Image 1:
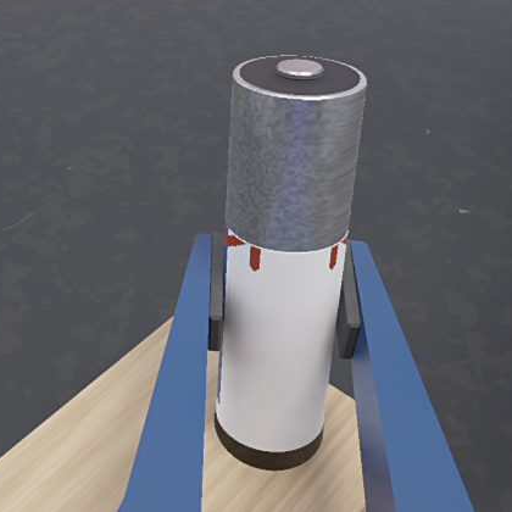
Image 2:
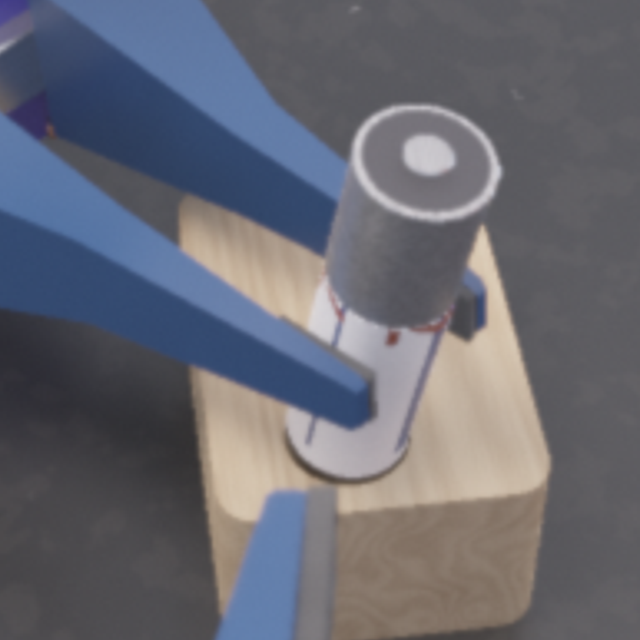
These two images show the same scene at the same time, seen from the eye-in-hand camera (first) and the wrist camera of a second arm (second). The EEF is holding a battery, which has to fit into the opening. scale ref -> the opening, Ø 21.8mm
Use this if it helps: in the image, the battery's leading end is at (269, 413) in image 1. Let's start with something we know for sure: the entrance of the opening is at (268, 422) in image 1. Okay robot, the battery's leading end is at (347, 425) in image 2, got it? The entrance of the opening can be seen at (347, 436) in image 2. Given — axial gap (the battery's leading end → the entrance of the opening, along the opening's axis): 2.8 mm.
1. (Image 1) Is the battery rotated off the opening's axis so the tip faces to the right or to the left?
Right

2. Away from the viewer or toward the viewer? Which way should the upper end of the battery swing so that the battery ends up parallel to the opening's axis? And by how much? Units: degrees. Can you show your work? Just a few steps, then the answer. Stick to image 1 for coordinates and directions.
If it were straight, the battery would be seen about 37° from end-on
It's seen about 48° from end-on
Its upper end leans 48 - 37 = 11° away from the viewer, so its tip points toward the viewer
=> 11° toward
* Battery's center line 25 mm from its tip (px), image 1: (278, 309)
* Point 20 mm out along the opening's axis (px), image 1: (277, 355)
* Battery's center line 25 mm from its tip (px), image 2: (372, 341)
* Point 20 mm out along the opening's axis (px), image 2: (349, 357)
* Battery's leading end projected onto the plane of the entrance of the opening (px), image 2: (347, 435)
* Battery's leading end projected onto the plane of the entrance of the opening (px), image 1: (268, 422)

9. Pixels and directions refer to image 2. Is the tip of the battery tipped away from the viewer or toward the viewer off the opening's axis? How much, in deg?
7° away

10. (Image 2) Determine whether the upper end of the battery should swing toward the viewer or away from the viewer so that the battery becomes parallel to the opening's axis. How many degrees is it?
7° away
